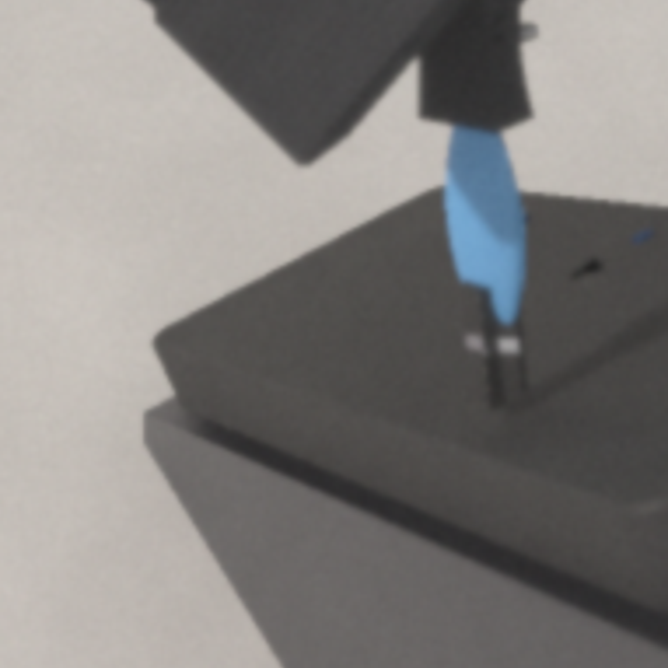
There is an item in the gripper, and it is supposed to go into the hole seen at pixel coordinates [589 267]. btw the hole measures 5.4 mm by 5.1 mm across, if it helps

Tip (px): [502, 400]
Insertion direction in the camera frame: [0.41, 0.88, 0.25]
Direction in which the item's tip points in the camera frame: [0.13, 0.90, 0.41]
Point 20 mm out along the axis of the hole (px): [504, 62]
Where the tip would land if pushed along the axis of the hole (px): [507, 412]

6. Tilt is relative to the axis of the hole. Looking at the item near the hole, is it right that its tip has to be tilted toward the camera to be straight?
Yes

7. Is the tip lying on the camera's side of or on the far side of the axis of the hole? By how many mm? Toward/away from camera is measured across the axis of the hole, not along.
31.4 mm to the camera's side

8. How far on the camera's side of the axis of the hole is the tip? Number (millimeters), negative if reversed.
31.4

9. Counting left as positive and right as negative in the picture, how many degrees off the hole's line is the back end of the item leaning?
-16°

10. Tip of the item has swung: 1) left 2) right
1

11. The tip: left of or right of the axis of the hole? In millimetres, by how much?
10.9 mm left

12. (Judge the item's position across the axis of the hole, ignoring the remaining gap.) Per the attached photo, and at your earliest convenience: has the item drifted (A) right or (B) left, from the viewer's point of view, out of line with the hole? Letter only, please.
B

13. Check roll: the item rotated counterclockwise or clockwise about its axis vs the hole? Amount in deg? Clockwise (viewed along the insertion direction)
Can't tell exactly from this view: probably between 13° counterclockwise and 43° counterclockwise. A closer look or another angle would help.
